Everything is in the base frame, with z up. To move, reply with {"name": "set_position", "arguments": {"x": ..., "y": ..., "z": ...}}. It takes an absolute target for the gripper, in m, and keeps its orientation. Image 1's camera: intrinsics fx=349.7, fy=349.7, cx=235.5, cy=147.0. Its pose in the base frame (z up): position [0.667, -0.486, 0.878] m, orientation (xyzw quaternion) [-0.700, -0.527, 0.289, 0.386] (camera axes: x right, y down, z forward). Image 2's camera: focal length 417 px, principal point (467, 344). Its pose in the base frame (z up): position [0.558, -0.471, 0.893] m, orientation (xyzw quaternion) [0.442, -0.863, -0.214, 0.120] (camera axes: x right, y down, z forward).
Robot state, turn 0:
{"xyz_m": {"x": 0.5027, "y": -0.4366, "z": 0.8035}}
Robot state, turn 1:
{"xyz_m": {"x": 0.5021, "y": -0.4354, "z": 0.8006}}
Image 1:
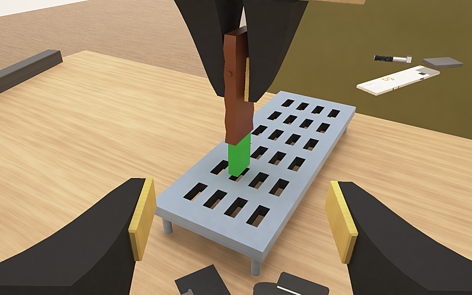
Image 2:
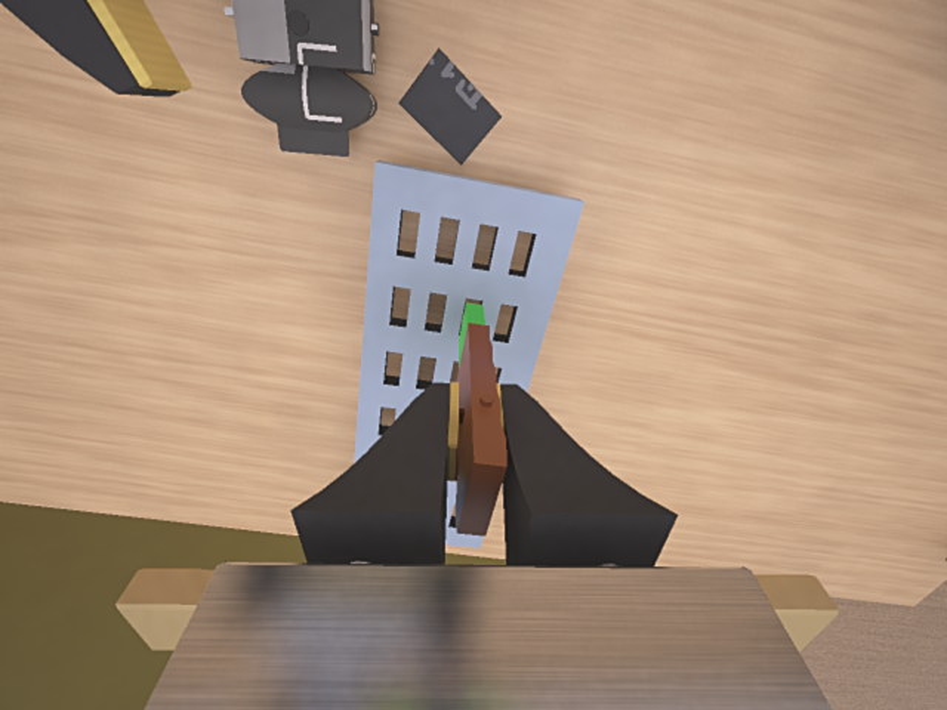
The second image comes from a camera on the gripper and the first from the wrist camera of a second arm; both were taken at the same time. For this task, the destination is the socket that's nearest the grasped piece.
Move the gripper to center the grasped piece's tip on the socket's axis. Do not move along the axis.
{"name": "set_position", "arguments": {"x": 0.5021, "y": -0.4354, "z": 0.8006}}
